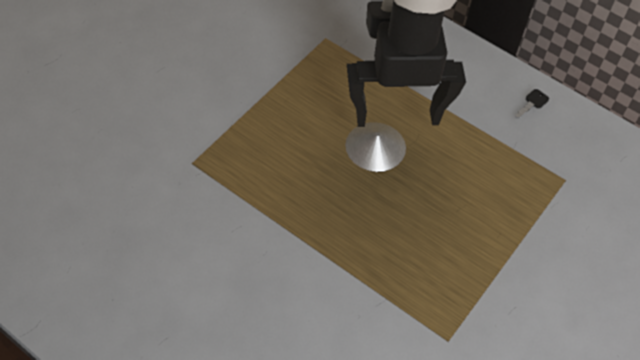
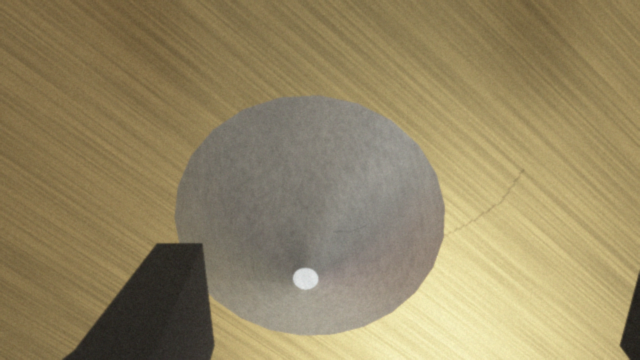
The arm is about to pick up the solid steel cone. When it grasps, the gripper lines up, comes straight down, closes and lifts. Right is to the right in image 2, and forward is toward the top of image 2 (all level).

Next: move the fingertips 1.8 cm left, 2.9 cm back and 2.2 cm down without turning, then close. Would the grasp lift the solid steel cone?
No.
